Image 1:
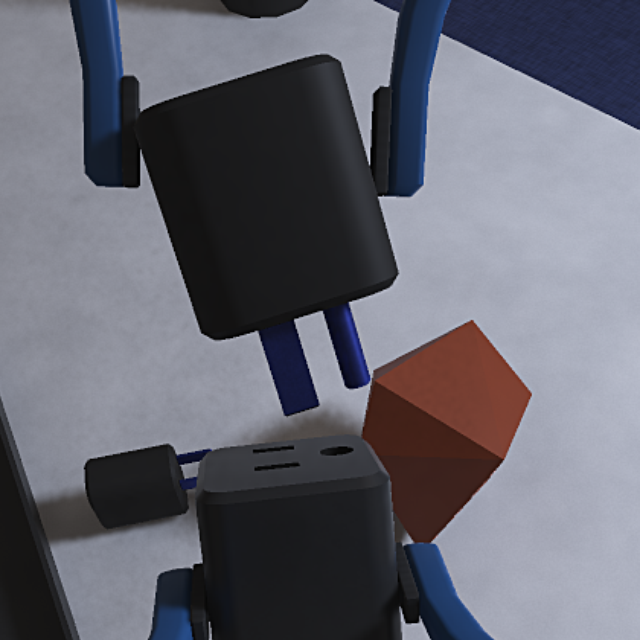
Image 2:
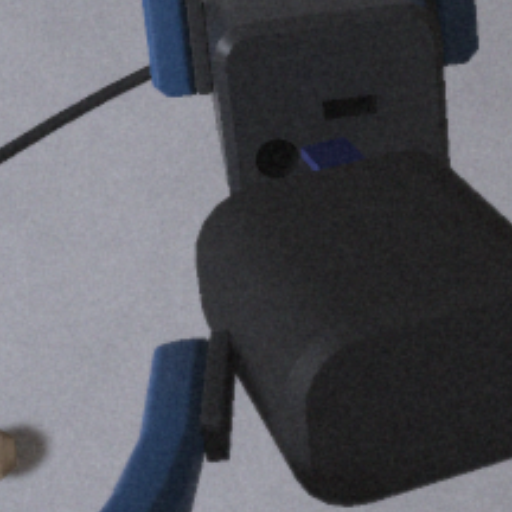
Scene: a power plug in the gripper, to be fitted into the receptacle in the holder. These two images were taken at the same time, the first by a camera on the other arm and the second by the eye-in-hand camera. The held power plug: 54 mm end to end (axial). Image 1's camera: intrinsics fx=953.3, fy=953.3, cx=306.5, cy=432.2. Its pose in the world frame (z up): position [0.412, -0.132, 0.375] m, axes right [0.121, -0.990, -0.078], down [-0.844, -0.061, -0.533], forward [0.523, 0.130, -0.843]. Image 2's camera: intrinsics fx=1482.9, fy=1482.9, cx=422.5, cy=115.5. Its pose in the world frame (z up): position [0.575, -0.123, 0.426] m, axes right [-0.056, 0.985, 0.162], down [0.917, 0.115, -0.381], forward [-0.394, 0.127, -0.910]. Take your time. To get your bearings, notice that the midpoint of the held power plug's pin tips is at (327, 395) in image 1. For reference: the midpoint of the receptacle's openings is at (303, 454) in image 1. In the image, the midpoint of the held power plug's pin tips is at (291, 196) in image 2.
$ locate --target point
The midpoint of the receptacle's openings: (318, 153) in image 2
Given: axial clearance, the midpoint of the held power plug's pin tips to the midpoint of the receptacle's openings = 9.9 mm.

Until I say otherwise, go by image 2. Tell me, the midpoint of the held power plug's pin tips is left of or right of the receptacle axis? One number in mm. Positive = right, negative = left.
-5.4
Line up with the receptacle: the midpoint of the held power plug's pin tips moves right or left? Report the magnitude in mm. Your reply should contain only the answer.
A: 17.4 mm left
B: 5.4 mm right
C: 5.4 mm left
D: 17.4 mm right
B
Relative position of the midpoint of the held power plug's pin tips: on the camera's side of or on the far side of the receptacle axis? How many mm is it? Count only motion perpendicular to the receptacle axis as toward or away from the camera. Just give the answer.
Far side, 0.4 mm
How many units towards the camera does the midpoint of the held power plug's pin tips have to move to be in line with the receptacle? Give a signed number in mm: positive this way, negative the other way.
+0.4
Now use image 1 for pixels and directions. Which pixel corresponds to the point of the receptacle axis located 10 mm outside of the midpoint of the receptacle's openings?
(298, 399)
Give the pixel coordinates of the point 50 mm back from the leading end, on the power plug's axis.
(241, 111)
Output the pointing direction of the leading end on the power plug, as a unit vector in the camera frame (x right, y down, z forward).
[0.29, 0.93, 0.23]
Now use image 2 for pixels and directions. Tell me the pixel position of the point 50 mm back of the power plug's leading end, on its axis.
(437, 377)
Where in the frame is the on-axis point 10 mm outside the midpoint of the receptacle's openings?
(328, 182)
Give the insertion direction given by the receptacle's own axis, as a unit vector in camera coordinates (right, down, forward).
[-0.20, -0.38, 0.90]
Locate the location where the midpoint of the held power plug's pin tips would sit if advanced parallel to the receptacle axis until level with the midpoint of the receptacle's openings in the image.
(282, 166)
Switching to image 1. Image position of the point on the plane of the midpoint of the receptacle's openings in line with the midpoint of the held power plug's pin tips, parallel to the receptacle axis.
(332, 449)
